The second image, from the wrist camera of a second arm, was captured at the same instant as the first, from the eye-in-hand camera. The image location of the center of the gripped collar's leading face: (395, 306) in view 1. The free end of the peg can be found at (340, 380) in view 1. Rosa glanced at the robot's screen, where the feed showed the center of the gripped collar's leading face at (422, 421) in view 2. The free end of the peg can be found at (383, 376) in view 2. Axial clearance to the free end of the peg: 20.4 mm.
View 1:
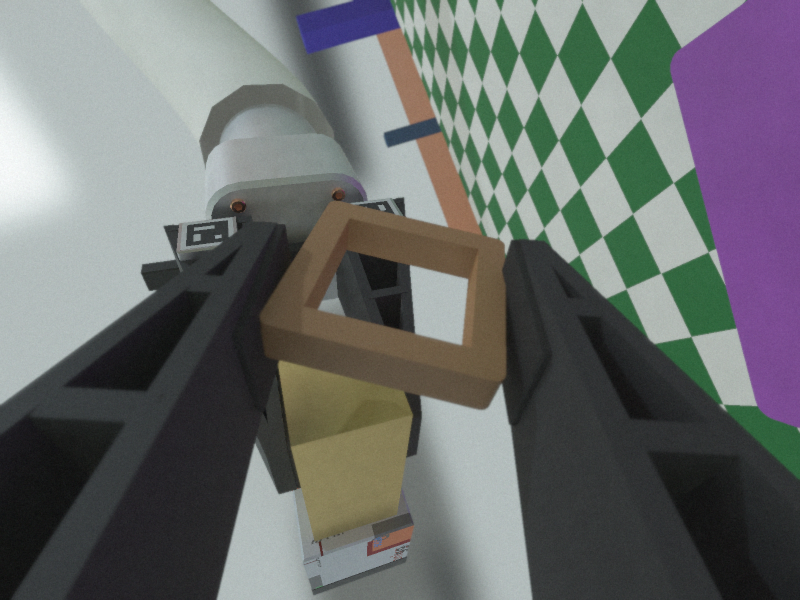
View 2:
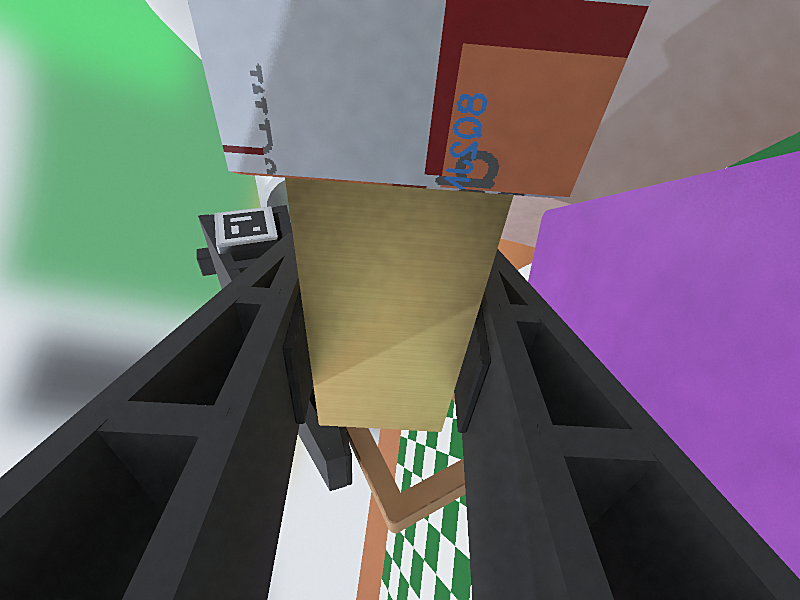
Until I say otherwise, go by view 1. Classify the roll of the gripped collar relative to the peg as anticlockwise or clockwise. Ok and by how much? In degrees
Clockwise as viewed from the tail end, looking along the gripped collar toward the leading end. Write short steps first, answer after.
Across its leading end, its midline runs from (300, 282) to (491, 329)
Matched to the peg, that would run from (295, 317) to (481, 295)
So it's rolled about 29° clockwise
=> Clockwise, 29 degrees
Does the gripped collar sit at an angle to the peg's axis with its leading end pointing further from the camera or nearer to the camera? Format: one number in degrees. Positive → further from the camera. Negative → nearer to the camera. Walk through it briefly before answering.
Leading end at (395, 306)
10 mm back along its center line: (404, 263)
If it were straight, that would be at (398, 263)
The difference has a component of 0.7 px further from the camera
At about 3.9 px/mm, that's 0.7 / 3.9 = 0.2 mm
Its tail end leans asin(0.2 / 10) = 1° that way, so its leading end points nearer to the camera
=> -1
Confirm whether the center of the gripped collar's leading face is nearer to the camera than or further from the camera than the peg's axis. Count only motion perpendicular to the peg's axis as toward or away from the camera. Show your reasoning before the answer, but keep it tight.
Leading end at (395, 306), peg at (340, 380)
Gap along the axis ≈ 20.4 mm
Pushed straight on, it lands at (390, 372)
Its miss has a component of 7.2 px further from the camera
Scale that way ≈ 3.91 px/mm
Offset = 7.2 / 3.91 = 1.8 mm
=> Further
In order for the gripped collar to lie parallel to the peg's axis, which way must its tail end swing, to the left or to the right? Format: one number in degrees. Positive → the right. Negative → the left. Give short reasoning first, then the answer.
Leading end at (395, 306)
10 mm back along its center line: (404, 263)
If it were straight, that would be at (398, 263)
The difference has a component of 5.9 px to the right
At about 6.04 px/mm, that's 5.9 / 6.04 = 1.0 mm
Its tail end leans asin(1.0 / 10) = 6° that way, so its leading end points to the left
=> -6
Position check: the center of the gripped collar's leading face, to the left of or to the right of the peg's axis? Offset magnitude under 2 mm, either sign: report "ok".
Right
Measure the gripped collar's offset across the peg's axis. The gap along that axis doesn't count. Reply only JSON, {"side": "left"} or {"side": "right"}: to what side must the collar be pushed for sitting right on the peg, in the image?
{"side": "left"}
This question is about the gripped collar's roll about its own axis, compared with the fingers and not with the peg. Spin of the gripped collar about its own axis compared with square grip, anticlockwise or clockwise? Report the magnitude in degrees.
Clockwise, 9 degrees
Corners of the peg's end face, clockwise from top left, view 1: (275, 348), (379, 327), (412, 414), (290, 446)
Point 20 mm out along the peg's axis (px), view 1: (336, 314)
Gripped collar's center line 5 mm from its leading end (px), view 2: (422, 430)
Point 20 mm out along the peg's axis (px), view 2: (380, 421)
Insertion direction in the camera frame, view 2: [0.07, -0.69, -0.72]
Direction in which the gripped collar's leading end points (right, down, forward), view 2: [-0.03, -0.69, -0.73]
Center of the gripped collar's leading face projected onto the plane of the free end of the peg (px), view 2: (432, 375)
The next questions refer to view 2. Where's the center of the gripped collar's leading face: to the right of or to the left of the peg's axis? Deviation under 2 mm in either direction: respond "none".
Right
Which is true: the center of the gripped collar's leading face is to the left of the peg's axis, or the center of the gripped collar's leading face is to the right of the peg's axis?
Right
